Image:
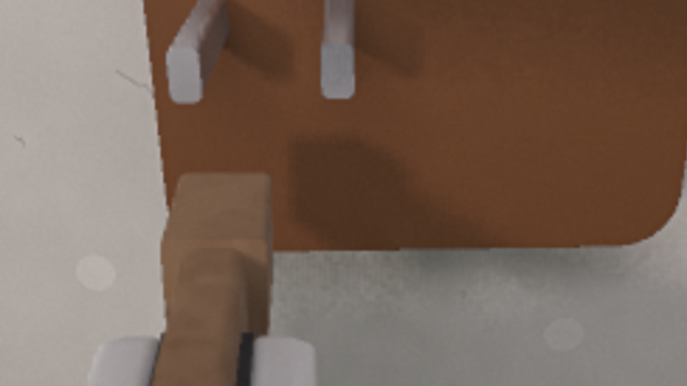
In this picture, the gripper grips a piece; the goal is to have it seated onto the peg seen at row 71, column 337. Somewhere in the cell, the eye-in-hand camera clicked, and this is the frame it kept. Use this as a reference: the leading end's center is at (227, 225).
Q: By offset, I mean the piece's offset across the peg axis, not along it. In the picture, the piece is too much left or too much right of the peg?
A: Too much left
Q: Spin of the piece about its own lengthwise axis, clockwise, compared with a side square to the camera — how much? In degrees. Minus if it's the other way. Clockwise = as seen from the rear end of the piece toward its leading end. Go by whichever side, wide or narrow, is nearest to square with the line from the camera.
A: -10.5
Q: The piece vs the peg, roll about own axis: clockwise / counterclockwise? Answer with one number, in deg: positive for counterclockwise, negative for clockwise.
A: -2.3
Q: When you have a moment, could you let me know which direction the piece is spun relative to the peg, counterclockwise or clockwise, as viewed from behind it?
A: Clockwise
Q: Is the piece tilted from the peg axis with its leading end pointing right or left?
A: left
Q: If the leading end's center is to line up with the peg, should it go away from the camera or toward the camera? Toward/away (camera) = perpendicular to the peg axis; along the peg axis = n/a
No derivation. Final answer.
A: toward
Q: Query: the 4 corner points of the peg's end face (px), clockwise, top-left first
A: (320, 43), (353, 42), (354, 98), (322, 99)
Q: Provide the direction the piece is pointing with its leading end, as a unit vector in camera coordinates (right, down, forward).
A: [0.00, -0.44, 0.90]
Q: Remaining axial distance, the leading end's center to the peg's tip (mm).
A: 5.1 mm
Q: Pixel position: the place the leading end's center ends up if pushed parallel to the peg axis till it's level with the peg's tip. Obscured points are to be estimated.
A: (231, 208)
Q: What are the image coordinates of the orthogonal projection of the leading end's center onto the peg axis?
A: (337, 84)
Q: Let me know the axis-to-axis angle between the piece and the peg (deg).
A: 2.3
